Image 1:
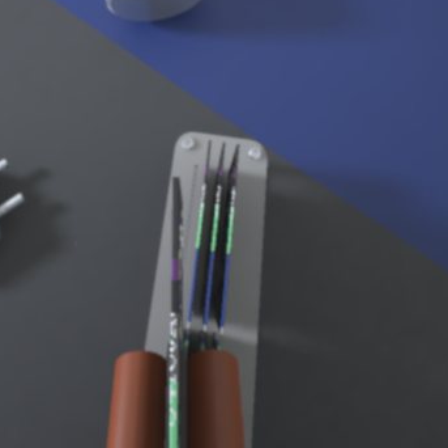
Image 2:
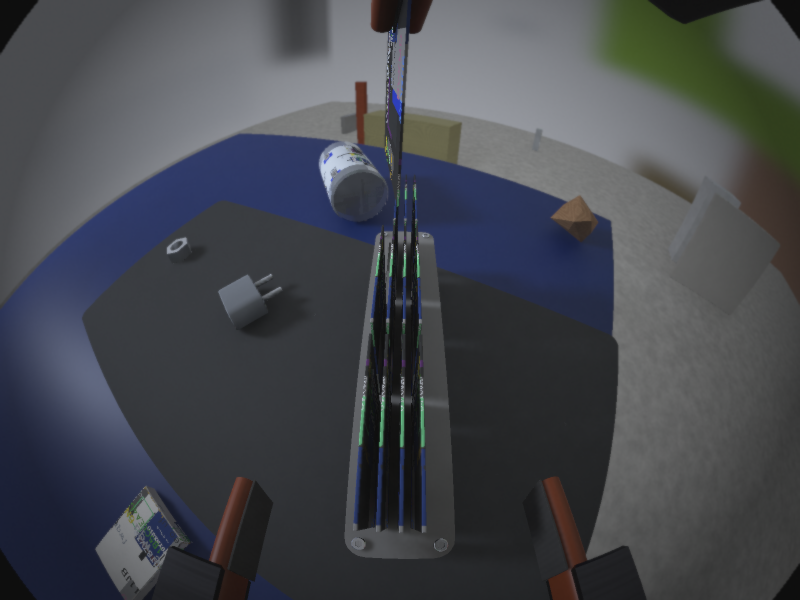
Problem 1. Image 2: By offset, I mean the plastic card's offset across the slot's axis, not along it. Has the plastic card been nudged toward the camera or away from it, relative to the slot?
Toward it

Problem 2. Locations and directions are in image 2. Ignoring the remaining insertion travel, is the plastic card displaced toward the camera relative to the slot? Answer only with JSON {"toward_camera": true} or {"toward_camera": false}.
{"toward_camera": true}

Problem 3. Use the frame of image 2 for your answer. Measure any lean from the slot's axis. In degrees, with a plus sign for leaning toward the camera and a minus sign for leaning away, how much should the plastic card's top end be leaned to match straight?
-4°

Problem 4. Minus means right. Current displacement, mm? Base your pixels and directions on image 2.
-1.6 mm

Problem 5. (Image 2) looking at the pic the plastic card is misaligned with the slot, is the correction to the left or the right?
to the left

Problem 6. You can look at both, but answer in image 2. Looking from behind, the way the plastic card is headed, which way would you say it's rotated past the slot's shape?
Counterclockwise.

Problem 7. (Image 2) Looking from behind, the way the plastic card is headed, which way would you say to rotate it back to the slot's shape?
Clockwise.

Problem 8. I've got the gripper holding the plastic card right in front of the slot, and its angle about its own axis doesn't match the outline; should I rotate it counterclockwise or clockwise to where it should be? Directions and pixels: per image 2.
Rotate it 8° clockwise.
